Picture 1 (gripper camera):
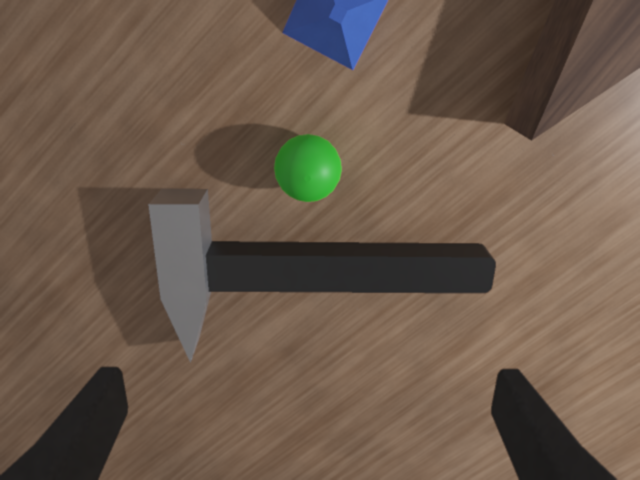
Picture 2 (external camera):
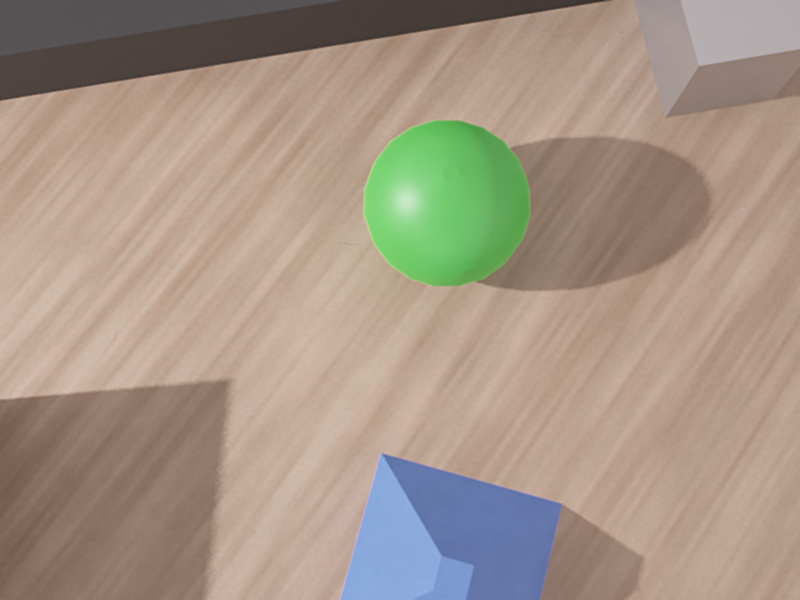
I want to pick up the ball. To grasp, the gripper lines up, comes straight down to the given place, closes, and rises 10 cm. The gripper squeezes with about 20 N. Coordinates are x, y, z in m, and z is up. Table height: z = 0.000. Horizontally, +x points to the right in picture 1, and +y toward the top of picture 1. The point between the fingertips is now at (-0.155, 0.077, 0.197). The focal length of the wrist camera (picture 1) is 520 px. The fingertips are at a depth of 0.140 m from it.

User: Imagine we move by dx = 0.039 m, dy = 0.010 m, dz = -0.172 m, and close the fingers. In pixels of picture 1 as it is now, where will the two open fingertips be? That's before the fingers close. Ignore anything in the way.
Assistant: (293, 169) and (468, 171)

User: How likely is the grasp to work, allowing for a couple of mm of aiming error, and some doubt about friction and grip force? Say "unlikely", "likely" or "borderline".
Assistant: unlikely
